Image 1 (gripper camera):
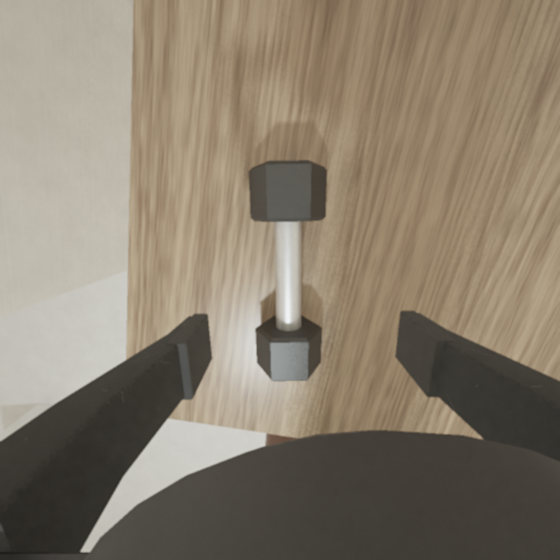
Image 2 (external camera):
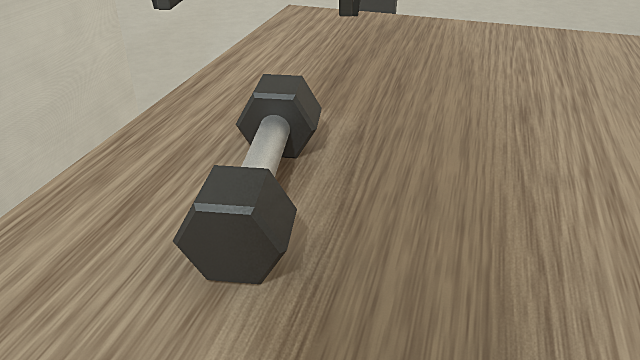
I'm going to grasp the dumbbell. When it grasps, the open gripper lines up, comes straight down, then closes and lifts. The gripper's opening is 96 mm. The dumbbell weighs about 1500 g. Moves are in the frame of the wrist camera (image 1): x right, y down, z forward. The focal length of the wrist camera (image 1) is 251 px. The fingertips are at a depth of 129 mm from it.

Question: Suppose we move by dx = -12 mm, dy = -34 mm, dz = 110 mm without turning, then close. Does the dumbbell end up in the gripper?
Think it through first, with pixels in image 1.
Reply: Open fingertips: (230, 275) and (330, 273)
Their height above the table: 22 mm
Way in: clear.
The fingers overlap it by 18 mm from their tips.
Width at the pads: 23 mm
Once gripped, the pads press on it head-on.
Weight: about 1500 g
Center of mass: (288, 276), 1 mm horizontally from the middle of where it's gripped
The pads can hold that.
Answer: Yes
